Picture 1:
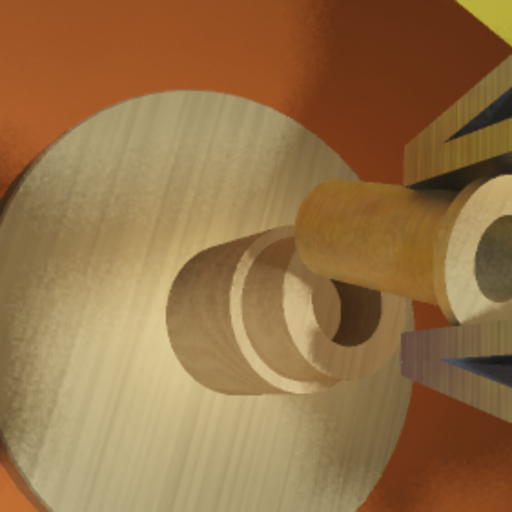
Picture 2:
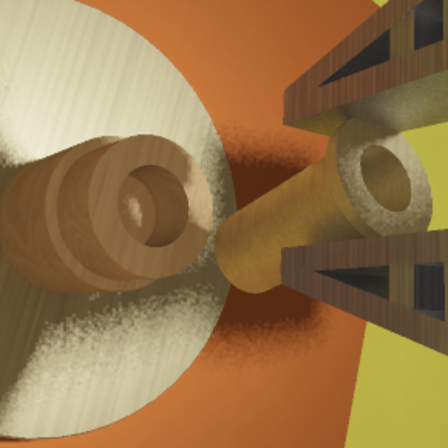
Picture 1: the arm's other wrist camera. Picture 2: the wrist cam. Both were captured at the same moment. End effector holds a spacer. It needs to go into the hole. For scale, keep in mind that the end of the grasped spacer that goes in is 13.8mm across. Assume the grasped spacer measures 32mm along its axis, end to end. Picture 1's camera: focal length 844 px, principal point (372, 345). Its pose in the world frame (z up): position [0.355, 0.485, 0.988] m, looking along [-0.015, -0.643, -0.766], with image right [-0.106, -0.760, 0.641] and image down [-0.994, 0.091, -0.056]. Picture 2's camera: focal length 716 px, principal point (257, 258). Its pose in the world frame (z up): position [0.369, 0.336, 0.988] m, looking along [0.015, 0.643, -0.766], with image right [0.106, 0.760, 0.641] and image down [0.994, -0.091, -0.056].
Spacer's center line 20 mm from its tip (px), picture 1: (433, 246)

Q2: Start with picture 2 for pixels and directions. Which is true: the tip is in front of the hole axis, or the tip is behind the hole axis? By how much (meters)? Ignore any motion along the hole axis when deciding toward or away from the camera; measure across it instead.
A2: 0.0094 m behind
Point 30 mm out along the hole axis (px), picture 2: (269, 181)
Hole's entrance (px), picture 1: (348, 302)

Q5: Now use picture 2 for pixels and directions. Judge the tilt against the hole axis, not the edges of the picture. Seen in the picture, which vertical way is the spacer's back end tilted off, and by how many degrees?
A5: Up, 15°
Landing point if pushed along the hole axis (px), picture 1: (289, 241)
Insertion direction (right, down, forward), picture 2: [-0.64, 0.06, 0.77]
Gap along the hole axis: 0.0114 m
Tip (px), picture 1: (335, 229)
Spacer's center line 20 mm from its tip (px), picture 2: (328, 209)
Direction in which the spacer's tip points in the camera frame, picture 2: [-0.60, 0.32, 0.73]
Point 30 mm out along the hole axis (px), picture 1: (489, 280)
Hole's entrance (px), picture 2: (154, 206)
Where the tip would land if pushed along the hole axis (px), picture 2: (207, 257)
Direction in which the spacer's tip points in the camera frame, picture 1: [-0.63, -0.21, 0.74]
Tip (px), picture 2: (247, 253)

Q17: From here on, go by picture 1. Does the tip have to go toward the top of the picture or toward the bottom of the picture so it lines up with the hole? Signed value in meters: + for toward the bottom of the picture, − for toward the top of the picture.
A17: 0.0110

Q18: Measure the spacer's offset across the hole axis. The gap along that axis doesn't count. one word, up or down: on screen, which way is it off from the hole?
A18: up

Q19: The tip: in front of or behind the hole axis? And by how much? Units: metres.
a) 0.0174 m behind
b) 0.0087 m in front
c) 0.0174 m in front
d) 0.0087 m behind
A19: b

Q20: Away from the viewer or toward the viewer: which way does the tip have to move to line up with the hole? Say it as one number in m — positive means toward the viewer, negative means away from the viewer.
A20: -0.0087
